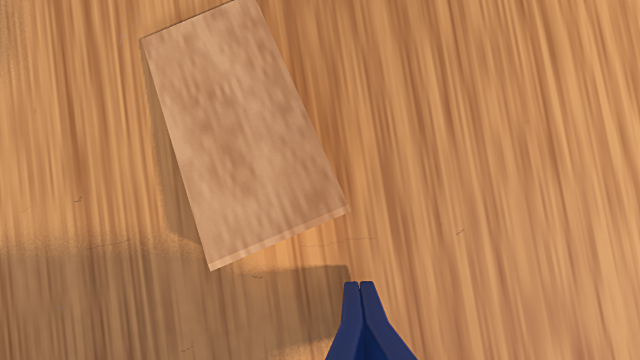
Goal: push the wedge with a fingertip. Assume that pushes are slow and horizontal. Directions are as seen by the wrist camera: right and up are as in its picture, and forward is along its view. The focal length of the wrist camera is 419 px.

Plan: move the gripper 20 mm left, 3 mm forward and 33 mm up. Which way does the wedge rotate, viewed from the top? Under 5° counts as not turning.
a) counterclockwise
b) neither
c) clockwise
b

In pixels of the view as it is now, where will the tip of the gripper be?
(297, 208)
